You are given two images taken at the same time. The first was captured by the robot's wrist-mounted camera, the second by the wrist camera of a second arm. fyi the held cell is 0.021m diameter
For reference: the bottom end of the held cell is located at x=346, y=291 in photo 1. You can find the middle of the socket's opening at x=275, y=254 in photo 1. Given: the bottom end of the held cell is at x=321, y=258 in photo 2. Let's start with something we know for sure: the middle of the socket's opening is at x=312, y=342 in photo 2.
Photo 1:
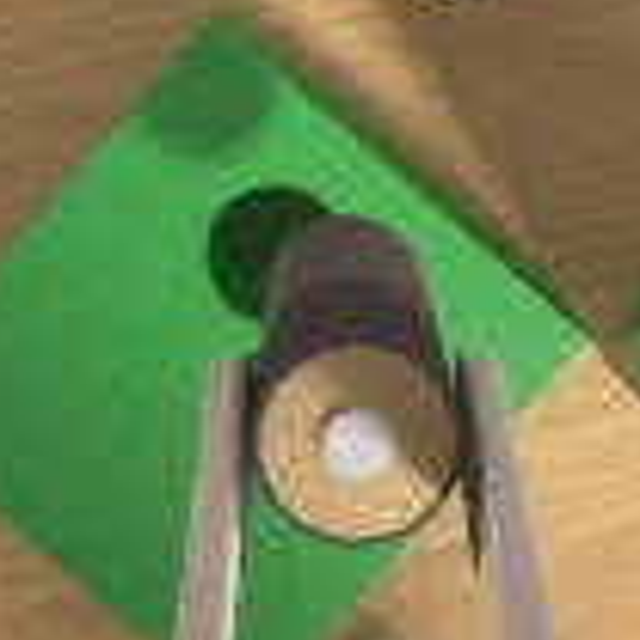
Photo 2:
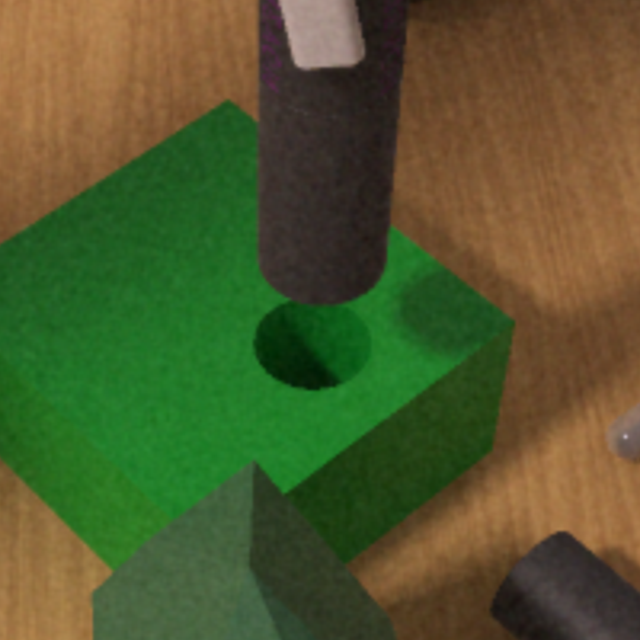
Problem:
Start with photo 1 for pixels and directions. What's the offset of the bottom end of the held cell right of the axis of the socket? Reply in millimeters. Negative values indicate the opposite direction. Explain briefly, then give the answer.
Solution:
Leading end at x=346, y=291, socket at x=275, y=254
Gap along the axis ≈ 34.8 mm
Pushed straight in, it lands at x=342, y=243
Its miss has a component of 67.0 px right
Scale that way ≈ 6.65 px/mm
Offset = 67.0 / 6.65 = 10.1 mm
Answer: 10.1

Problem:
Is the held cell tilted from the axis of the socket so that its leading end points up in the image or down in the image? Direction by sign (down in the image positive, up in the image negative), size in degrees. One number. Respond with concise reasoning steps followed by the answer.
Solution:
Leading end at x=346, y=291
50 mm back along its center line: x=353, y=389
If it were straight, that would be at x=353, y=389
The difference has a component of 0.0 px up in the image
At about 9.17 px/mm, that's 0.0 / 9.17 = 0.0 mm
Its rear end leans asin(0.0 / 50) = 0° that way
Answer: 0

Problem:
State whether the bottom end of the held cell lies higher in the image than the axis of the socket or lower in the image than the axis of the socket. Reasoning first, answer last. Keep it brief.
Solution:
Leading end at x=346, y=291, socket at x=275, y=254
Gap along the axis ≈ 34.8 mm
Pushed straight in, it lands at x=342, y=243
Its miss has a component of 11.5 px up in the image
Scale that way ≈ 6.55 px/mm
Offset = 11.5 / 6.55 = 1.8 mm
Answer: Higher
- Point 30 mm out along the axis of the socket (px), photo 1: x=271, y=297
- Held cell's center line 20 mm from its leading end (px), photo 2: x=325, y=172
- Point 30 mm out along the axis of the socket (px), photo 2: x=316, y=231
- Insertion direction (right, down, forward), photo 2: [0.05, 0.59, 0.80]
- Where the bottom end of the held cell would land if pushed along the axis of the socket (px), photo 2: x=316, y=387
